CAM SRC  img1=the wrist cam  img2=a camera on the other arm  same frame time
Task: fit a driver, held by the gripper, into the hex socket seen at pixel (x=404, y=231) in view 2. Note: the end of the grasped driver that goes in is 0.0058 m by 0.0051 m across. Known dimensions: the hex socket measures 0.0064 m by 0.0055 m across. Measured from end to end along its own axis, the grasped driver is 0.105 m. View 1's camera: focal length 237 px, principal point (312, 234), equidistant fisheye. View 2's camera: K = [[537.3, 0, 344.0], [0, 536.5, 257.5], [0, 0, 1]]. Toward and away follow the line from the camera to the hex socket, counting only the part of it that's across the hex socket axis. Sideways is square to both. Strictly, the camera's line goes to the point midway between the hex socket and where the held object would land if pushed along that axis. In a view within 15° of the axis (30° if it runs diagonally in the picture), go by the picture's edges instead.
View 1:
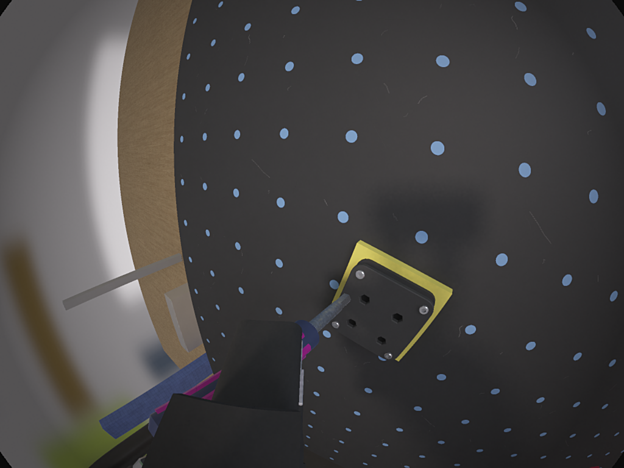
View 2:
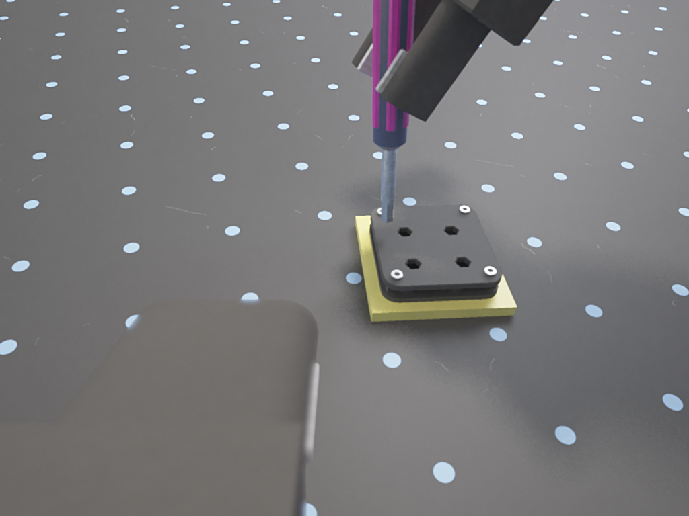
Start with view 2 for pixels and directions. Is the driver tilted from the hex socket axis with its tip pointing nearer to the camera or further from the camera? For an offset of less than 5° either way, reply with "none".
none
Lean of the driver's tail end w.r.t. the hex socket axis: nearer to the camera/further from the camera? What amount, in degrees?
further, 3°
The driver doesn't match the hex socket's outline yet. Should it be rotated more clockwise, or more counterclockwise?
It should be rotated more clockwise.
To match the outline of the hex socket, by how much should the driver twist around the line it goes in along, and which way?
Clockwise, 16°.
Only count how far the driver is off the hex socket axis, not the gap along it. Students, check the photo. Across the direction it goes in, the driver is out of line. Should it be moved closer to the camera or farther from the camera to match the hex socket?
Farther
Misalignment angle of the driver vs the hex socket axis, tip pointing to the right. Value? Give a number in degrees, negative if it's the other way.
4
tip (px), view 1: (346, 298)
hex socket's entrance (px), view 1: (364, 299)
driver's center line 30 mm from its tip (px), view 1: (315, 325)
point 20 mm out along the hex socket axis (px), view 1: (349, 320)
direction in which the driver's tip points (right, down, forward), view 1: [0.55, -0.18, 0.81]
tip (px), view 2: (387, 219)
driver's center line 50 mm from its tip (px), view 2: (390, 107)
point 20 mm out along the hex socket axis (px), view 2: (410, 194)
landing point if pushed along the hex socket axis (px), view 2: (385, 232)
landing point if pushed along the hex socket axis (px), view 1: (351, 291)
